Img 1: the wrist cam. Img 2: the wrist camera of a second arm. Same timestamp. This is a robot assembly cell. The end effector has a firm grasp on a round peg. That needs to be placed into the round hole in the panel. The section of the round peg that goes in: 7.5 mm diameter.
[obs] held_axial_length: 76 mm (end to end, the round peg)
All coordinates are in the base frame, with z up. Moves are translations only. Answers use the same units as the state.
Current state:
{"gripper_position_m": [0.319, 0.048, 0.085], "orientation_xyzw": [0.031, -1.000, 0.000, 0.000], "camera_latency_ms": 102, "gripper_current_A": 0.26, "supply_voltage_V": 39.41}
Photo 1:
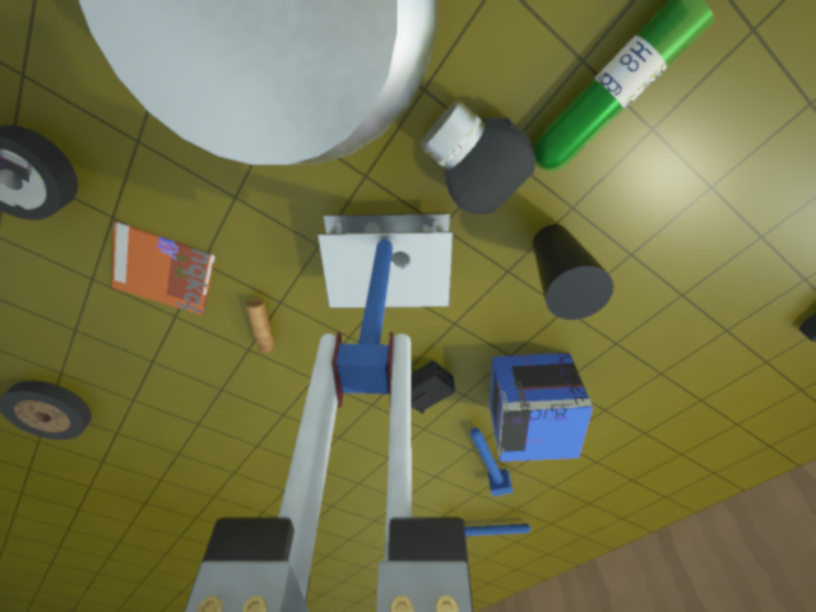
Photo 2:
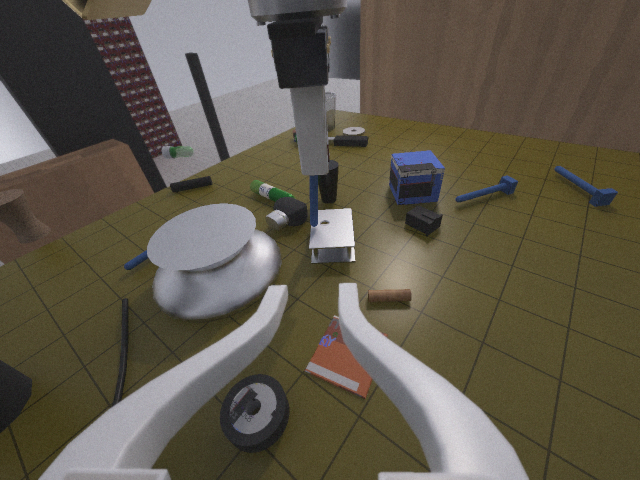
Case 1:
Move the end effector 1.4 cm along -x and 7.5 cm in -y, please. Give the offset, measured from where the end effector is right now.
[-0.014, -0.075, 0.000]
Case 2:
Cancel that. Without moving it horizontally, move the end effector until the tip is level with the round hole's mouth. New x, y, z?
[0.319, 0.048, 0.083]
